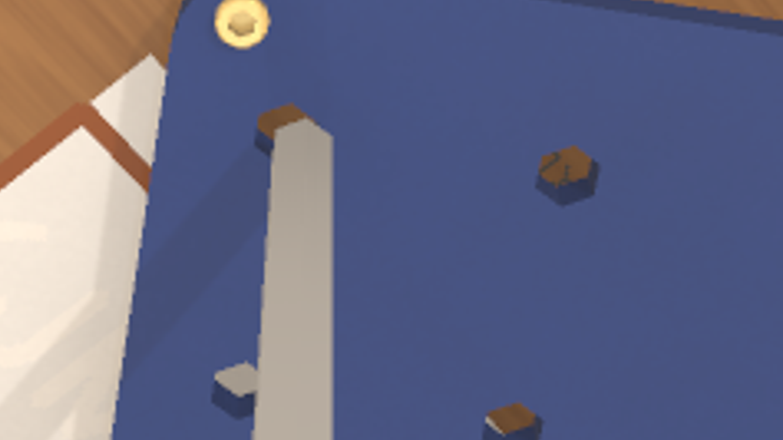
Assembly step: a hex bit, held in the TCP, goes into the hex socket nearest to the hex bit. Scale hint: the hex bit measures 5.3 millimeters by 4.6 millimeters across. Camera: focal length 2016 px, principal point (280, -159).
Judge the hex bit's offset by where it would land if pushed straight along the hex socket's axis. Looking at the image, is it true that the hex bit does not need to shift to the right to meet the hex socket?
Yes
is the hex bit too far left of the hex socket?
no
